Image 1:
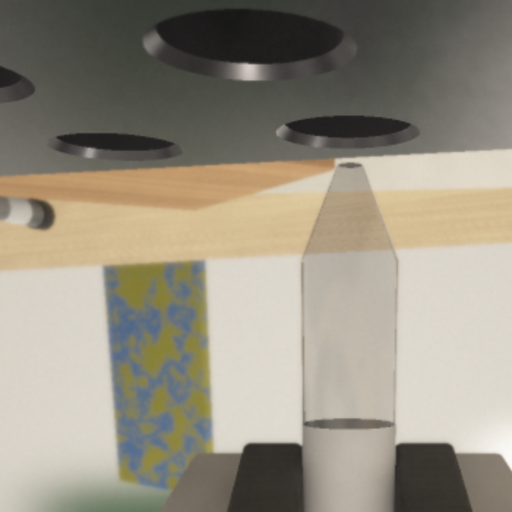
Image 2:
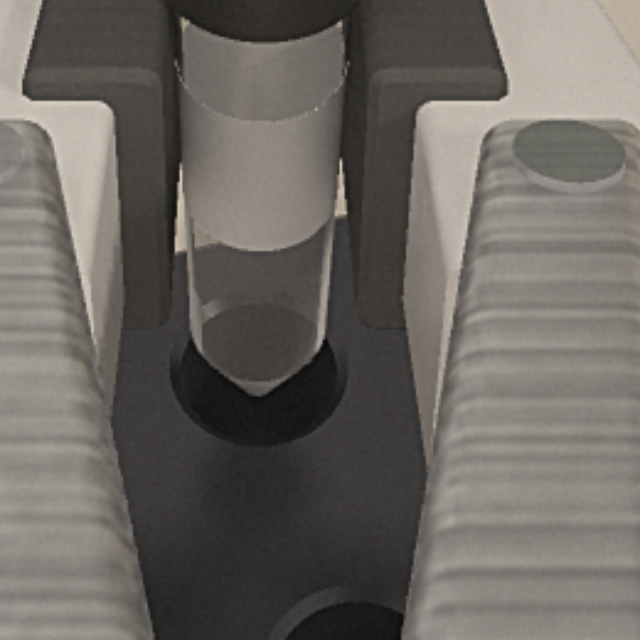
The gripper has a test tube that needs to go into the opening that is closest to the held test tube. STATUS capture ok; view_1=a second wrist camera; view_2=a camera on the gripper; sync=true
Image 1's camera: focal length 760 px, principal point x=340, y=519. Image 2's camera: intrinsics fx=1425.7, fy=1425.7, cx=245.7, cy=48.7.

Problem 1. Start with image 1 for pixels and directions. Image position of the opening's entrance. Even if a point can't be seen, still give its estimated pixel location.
x=348, y=133

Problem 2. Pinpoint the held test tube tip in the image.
x=350, y=165

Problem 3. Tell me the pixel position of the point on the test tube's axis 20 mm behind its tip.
x=349, y=375

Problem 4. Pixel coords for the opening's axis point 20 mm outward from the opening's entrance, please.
x=347, y=338

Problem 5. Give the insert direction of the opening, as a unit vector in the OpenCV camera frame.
[0.00, -0.97, -0.26]

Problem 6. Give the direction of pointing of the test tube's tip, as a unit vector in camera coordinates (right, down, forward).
[0.00, -0.97, -0.24]

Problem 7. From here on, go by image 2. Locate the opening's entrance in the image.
x=258, y=364

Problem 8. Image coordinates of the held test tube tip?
x=257, y=381

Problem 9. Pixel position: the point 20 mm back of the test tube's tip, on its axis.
x=259, y=231

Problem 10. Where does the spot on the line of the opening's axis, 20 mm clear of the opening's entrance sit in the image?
x=260, y=214

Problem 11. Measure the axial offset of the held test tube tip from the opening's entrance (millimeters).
3.6

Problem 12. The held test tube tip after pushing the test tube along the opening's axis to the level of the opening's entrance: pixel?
x=257, y=404

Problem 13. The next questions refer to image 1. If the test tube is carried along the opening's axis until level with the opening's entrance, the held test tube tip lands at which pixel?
x=350, y=124

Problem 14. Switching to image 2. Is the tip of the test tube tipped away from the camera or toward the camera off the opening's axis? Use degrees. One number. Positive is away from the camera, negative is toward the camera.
1

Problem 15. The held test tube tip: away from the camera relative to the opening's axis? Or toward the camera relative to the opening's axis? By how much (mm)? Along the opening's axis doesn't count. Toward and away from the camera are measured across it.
3.6 mm toward

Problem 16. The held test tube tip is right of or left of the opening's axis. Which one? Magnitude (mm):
0.1 mm left

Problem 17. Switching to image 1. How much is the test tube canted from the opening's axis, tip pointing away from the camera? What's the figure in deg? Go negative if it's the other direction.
1
